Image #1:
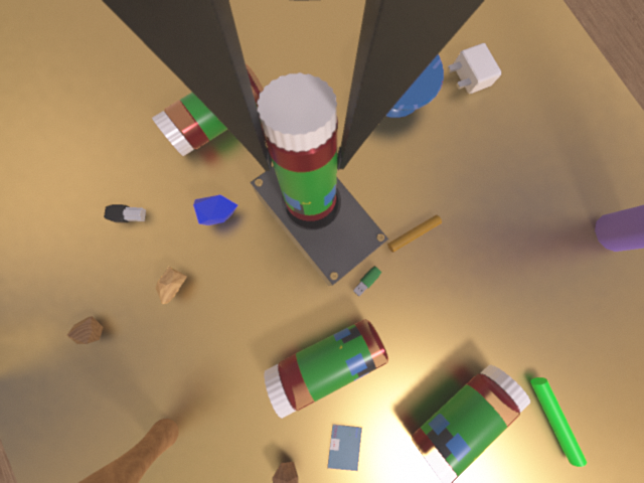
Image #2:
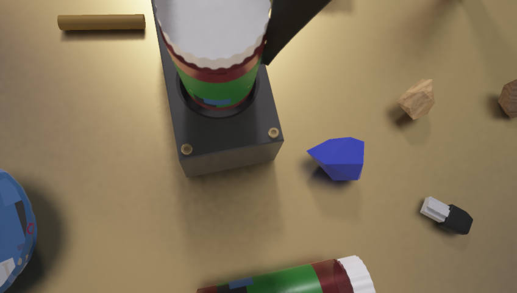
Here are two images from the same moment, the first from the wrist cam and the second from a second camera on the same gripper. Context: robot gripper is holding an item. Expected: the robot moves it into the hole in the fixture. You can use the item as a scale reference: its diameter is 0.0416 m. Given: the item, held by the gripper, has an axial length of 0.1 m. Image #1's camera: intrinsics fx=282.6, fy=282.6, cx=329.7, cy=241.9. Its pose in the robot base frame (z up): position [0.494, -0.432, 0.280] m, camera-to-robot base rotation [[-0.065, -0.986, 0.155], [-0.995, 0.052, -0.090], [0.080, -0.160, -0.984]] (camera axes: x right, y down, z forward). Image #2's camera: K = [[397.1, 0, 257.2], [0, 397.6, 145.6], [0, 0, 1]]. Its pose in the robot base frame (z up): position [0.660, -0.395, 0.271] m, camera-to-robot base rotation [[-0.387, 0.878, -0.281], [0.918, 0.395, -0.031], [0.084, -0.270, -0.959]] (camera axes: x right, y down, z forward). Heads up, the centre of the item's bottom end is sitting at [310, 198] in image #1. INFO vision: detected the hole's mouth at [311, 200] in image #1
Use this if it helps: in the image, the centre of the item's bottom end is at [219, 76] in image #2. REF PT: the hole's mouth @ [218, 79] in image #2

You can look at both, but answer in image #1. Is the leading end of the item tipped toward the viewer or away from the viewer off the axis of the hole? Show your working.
Leading end at [310, 198]
50 mm back along its center line: [305, 162]
If it were straight, that would be at [311, 175]
The difference has a component of 12.5 px away from the viewer
At about 1.44 px/mm, that's 12.5 / 1.44 = 8.7 mm
Its upper end leans asin(8.7 / 50) = 10° that way, so its leading end points toward the viewer
Final answer: toward
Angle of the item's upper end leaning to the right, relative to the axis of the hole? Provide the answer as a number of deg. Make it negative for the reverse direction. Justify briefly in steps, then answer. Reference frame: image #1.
Leading end at [310, 198]
50 mm back along its center line: [305, 162]
If it were straight, that would be at [311, 175]
The difference has a component of 6.8 px to the left
At about 1.53 px/mm, that's 6.8 / 1.53 = 4.4 mm
Its upper end leans asin(4.4 / 50) = 5° that way, so its leading end points to the right
Final answer: -5
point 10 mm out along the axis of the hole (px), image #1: [311, 197]
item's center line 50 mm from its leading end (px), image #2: [216, 49]
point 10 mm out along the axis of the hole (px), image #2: [217, 72]
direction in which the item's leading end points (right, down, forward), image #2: [-0.08, 0.08, 0.99]
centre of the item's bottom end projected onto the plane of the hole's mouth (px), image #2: [219, 80]
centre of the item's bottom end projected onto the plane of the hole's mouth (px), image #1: [310, 200]
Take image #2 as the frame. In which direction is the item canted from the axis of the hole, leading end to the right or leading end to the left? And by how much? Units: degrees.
right, 1°
